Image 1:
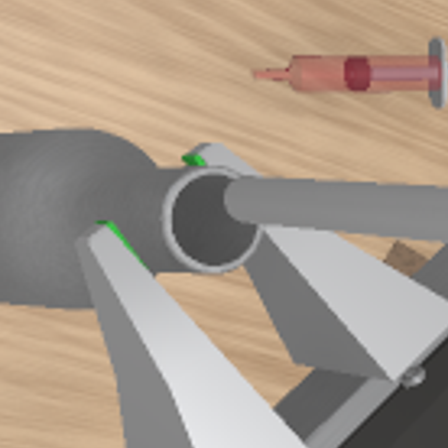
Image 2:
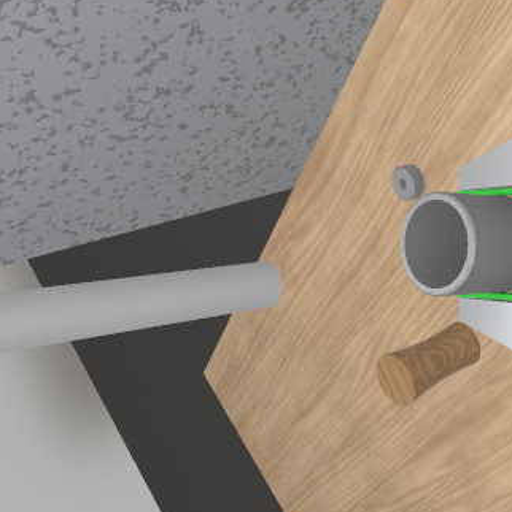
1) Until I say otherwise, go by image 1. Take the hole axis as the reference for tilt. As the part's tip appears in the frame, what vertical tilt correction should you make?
Tip tilted down

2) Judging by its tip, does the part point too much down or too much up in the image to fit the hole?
up

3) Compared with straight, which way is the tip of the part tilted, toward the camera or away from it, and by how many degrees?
Away from the camera, 5°

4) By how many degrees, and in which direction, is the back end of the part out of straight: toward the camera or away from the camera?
5°, toward the camera

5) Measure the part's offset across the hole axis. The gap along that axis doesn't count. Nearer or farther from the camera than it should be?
nearer

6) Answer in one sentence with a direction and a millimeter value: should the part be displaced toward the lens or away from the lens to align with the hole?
It should be displaced 10.2 mm away from the lens.

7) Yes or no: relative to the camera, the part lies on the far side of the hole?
No

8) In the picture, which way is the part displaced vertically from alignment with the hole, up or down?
Up
